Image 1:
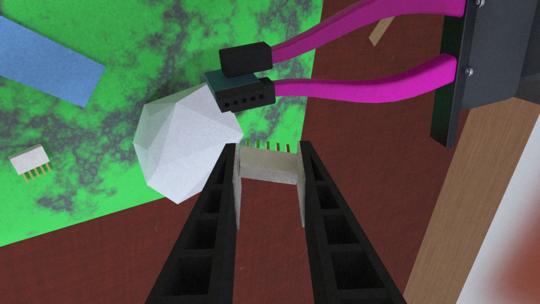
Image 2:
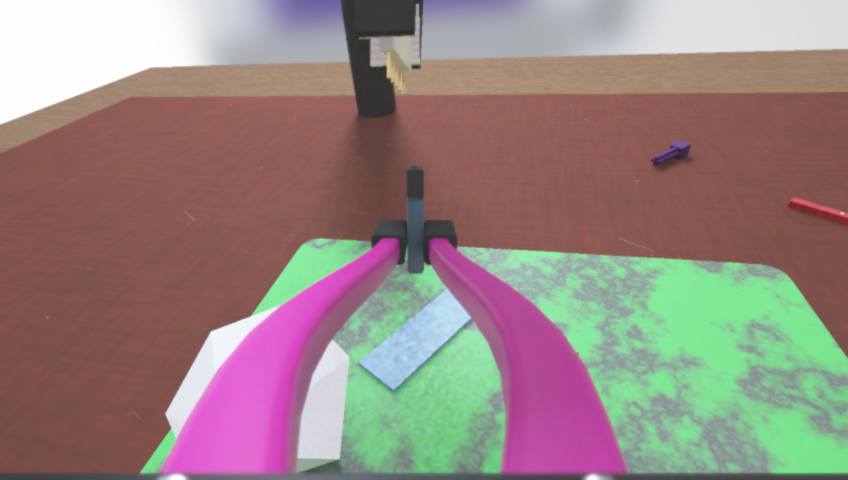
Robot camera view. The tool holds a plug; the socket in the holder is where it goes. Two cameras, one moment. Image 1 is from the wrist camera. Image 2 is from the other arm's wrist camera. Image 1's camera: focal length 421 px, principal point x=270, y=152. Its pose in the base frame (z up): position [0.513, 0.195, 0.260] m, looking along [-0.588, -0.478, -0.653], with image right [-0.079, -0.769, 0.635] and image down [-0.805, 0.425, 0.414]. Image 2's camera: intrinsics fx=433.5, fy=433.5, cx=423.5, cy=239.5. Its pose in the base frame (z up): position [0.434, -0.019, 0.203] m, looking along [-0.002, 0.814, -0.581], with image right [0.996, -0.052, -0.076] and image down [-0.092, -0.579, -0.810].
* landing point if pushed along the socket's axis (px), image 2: x=397, y=167
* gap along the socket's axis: 26.0 mm
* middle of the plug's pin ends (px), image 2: x=396, y=86
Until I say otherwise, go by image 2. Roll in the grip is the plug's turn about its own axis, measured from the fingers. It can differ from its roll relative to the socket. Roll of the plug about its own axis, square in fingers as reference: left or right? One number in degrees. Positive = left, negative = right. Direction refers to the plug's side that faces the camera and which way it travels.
12
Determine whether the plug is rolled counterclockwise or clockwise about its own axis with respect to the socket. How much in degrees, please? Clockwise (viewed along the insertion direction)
17° clockwise
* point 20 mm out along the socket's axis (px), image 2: x=414, y=106
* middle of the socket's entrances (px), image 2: x=414, y=167
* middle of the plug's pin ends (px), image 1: x=267, y=142
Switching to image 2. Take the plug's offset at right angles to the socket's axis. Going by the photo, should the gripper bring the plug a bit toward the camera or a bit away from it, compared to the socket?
A bit away from the camera, 0.8 mm.
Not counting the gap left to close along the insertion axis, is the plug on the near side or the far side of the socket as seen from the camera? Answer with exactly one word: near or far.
near
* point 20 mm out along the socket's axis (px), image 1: x=258, y=121
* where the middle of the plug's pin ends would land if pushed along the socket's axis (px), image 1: x=248, y=113
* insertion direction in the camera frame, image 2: [0.00, 0.97, 0.24]
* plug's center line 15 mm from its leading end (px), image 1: x=268, y=166
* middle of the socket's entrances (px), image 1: x=244, y=100
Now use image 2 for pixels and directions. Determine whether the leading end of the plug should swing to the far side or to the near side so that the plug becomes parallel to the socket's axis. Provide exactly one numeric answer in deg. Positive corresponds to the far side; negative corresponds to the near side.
16
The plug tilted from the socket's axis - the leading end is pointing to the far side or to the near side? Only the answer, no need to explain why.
near side
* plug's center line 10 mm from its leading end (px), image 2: x=396, y=56
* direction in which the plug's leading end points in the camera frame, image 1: [-0.02, -0.52, 0.85]
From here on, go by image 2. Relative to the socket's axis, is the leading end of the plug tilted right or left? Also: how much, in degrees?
0°
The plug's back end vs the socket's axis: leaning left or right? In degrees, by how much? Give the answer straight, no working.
0°
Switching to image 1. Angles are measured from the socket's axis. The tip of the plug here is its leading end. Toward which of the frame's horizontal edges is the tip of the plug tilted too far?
Toward the top edge
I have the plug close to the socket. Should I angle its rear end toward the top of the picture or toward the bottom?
Top
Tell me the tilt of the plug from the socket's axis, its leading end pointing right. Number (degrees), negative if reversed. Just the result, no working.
16
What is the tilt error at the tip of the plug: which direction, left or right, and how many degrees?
Right, 16°
